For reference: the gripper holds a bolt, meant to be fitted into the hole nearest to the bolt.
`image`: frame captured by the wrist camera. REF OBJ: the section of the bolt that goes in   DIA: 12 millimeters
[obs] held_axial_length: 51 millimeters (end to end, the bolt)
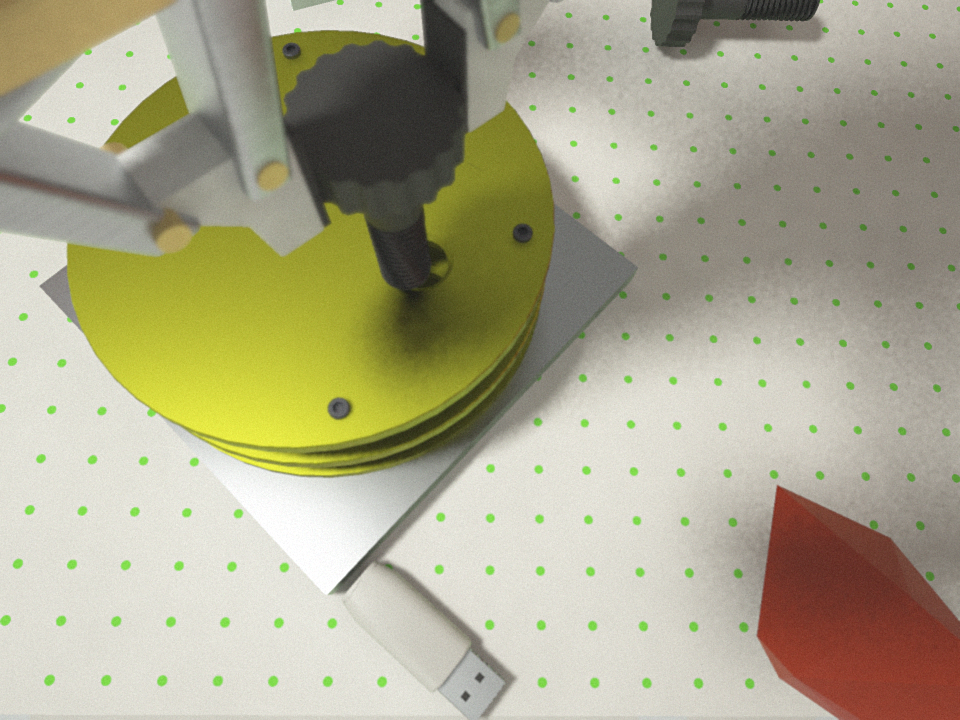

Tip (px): [405, 268]
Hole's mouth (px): [420, 260]
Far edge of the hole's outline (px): [415, 237]
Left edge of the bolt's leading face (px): [381, 272]
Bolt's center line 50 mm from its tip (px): [373, 114]
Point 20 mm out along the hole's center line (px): [412, 212]
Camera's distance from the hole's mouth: 15.5 cm
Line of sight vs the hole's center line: 29.9°
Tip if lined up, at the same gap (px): [419, 255]
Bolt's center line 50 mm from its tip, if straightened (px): [373, 114]
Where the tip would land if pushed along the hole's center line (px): [406, 273]

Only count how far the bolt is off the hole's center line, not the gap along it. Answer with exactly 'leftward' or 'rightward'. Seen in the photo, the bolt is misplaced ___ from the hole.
leftward

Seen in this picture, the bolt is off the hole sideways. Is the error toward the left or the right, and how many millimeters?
Toward the left, 3.6 mm

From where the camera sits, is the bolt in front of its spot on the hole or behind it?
in front

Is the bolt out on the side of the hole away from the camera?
No
